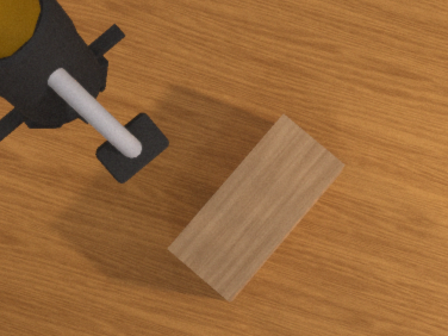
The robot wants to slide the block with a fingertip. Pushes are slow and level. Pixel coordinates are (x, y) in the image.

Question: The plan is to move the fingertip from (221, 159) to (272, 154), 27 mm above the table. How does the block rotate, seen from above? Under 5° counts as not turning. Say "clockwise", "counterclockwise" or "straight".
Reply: clockwise

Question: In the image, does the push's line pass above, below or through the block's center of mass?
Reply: Above it

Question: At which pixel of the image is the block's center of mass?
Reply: (257, 209)

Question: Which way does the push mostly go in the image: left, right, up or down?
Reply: right
